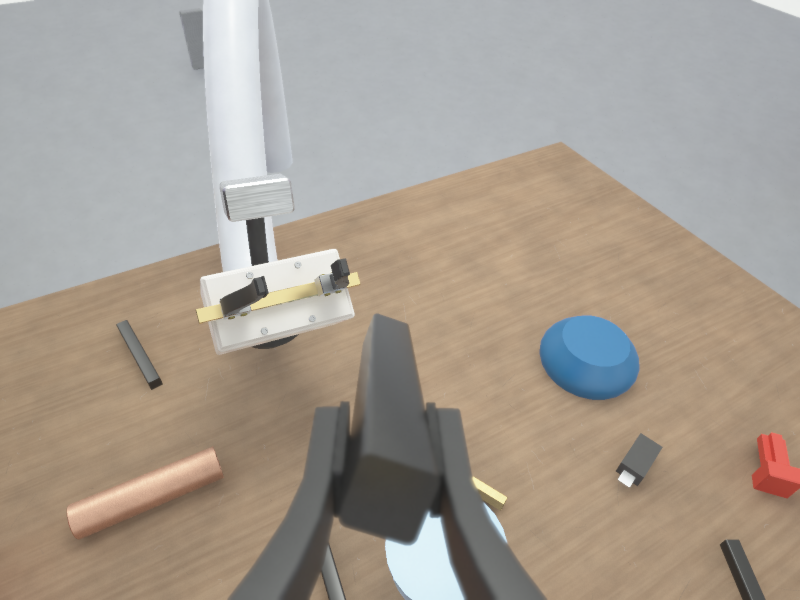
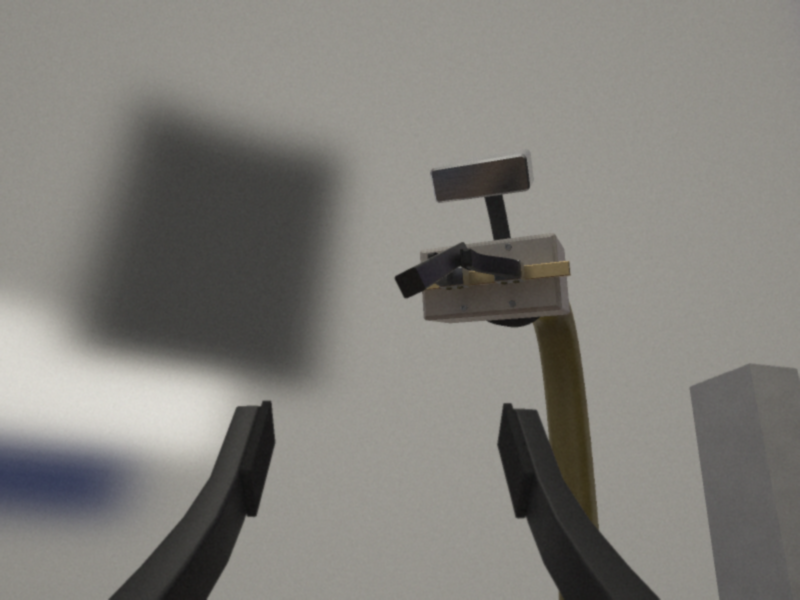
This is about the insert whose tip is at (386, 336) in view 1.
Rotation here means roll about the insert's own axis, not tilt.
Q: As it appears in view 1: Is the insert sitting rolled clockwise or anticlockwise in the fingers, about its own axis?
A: Clockwise
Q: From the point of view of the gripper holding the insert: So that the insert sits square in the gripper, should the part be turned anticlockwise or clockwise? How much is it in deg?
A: Anticlockwise, 18°
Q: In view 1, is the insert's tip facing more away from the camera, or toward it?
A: Away
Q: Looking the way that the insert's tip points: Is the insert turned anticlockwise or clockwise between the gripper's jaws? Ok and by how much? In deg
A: Clockwise, 18°
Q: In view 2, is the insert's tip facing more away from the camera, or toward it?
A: Toward
